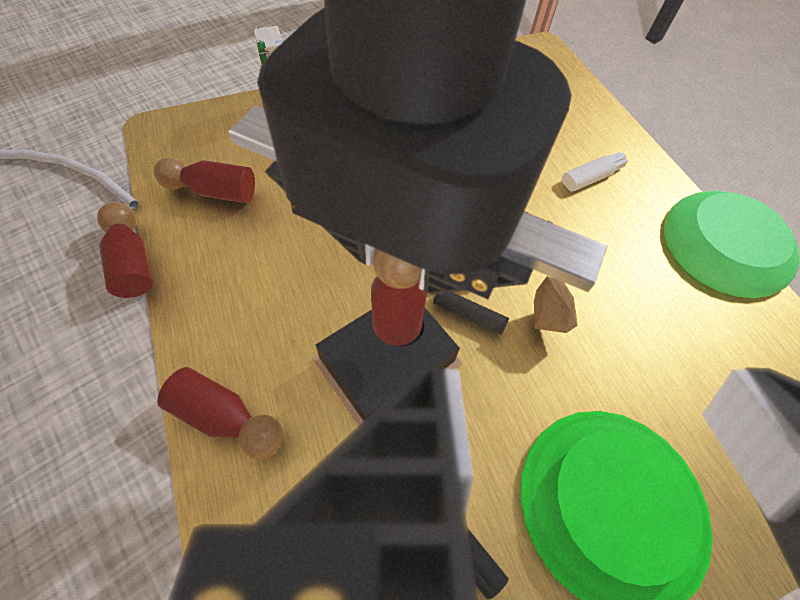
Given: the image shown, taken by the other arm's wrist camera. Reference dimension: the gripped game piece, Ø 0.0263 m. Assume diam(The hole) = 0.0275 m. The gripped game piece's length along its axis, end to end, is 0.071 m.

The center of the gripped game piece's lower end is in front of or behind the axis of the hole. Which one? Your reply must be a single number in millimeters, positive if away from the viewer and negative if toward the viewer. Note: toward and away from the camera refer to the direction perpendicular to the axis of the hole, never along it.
-13
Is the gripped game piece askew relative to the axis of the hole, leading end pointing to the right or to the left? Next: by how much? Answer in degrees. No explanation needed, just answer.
1 degree right
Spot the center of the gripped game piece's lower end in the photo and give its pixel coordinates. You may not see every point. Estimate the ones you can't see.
(397, 323)
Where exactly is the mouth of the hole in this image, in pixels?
(401, 325)
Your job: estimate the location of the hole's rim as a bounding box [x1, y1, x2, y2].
[378, 305, 424, 346]
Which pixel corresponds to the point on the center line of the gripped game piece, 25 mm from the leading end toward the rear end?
(398, 300)
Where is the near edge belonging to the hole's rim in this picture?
(399, 346)
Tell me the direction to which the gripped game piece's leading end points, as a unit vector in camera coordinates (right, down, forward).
[-0.03, 0.49, 0.87]
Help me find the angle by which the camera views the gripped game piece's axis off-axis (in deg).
26
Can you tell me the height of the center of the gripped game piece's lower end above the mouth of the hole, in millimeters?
28
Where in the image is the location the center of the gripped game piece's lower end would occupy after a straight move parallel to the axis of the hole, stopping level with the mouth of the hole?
(395, 344)
